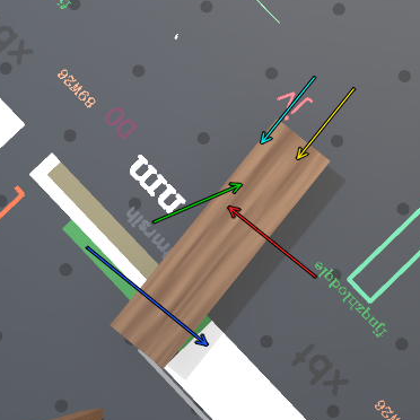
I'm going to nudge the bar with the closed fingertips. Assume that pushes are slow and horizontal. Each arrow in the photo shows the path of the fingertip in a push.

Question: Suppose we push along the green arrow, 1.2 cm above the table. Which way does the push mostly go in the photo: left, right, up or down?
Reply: right

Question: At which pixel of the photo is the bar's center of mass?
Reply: (221, 242)

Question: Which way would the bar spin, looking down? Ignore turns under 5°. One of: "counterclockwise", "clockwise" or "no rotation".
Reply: clockwise
